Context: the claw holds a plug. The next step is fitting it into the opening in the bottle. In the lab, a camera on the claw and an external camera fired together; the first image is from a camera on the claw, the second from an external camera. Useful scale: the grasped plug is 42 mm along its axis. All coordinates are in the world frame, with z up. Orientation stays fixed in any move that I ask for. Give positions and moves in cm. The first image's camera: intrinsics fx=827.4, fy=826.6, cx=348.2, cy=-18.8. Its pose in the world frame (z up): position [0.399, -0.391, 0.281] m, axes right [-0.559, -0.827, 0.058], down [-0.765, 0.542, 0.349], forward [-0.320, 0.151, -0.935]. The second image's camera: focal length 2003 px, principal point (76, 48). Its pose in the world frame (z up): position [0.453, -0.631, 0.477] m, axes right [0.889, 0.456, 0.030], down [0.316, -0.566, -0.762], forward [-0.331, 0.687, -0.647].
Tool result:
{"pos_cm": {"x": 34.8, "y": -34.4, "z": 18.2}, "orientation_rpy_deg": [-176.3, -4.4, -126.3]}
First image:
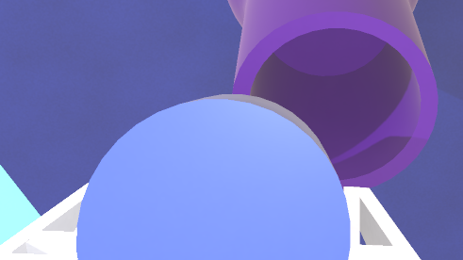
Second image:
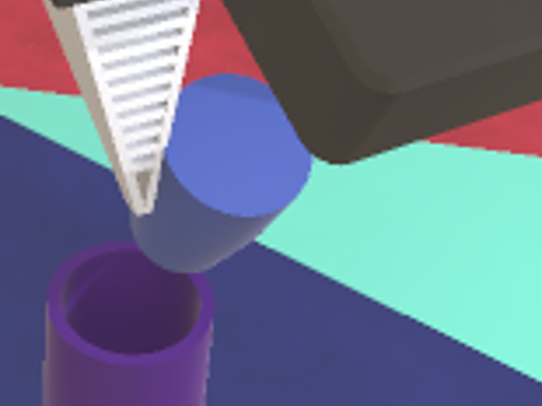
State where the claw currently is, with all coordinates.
{"x": 34.8, "y": -34.4, "z": 18.2}
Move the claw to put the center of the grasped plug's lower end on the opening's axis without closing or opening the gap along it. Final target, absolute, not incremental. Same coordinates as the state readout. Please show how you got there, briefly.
Now at {"x": 34.8, "y": -34.4, "z": 18.2}
Move by {"x": -0.4, "y": -1.7, "z": 0.0}
x: 34.8 - 0.4 = 34.4
y: -34.4 - 1.7 = -36.1
z: 18.2 + 0.0 = 18.2
=> {"x": 34.4, "y": -36.1, "z": 18.2}
